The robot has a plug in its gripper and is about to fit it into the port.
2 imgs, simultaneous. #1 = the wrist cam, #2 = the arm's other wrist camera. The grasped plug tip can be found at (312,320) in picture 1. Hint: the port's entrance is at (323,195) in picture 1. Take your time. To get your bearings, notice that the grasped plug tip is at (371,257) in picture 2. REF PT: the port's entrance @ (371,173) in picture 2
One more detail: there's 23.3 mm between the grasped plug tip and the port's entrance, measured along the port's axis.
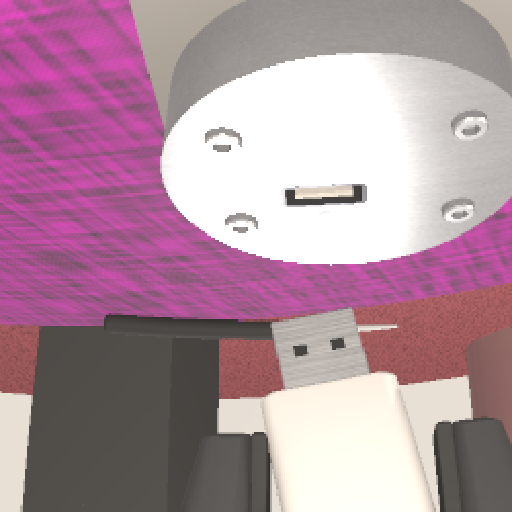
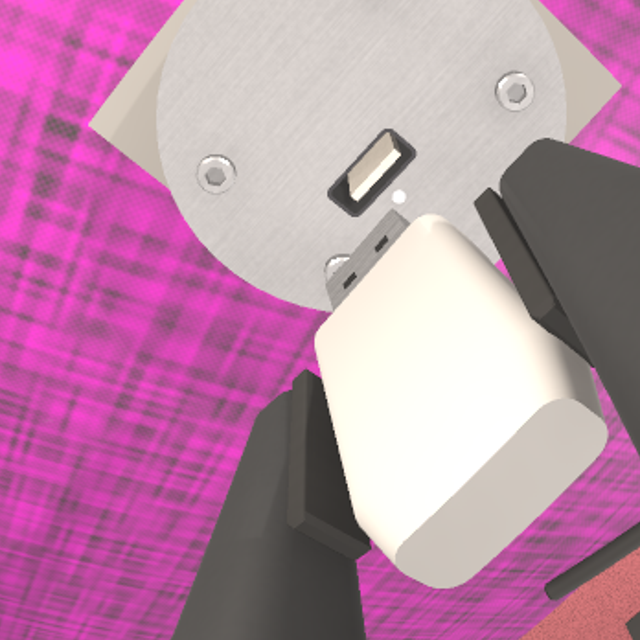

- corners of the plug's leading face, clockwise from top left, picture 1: (270,321), (352,306), (352,318), (273,333)
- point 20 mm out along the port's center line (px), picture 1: (328,301)
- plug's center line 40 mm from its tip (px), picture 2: (473,447)
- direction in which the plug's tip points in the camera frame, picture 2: [-0.10, -0.19, 0.98]
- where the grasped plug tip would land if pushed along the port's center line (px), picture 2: (360,185)
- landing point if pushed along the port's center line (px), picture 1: (308,196)

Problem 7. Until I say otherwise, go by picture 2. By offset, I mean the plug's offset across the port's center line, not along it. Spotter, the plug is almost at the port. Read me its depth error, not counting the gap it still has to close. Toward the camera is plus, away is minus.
-2 mm

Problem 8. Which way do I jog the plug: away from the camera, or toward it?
toward

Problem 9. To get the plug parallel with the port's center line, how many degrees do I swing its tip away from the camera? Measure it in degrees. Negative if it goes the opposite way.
-6.2

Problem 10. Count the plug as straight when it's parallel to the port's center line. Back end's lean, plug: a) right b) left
a
